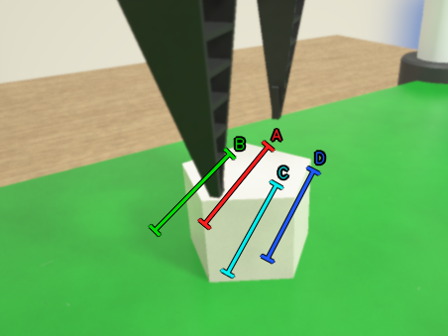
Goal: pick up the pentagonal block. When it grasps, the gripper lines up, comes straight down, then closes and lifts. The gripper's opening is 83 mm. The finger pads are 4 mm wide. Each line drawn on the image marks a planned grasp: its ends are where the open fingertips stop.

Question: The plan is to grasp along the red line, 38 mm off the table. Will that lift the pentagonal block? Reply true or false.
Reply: true
